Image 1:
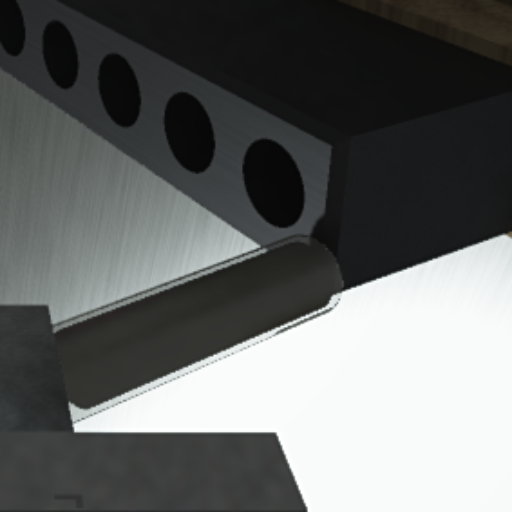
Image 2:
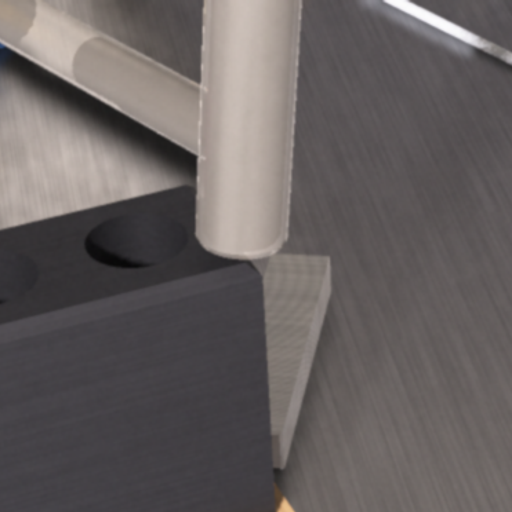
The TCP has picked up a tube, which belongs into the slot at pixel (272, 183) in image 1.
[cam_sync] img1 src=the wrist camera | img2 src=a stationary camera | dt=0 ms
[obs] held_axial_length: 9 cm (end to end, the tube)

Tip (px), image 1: [312, 273]
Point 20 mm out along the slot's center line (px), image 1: [176, 211]
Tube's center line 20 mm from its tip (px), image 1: [225, 308]
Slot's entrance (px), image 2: [136, 240]
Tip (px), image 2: [241, 240]
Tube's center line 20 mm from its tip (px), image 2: [247, 114]
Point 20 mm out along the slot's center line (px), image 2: [125, 122]
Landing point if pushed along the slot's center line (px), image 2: [241, 252]
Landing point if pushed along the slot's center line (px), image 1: [321, 270]
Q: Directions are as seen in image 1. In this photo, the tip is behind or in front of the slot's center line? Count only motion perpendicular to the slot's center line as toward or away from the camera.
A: In front
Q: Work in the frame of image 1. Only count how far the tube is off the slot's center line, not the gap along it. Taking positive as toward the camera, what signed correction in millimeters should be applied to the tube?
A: -4.1 mm
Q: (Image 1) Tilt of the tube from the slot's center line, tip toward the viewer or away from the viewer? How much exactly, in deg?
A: 7.7° away
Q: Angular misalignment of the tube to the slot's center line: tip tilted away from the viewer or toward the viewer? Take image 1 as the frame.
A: Away
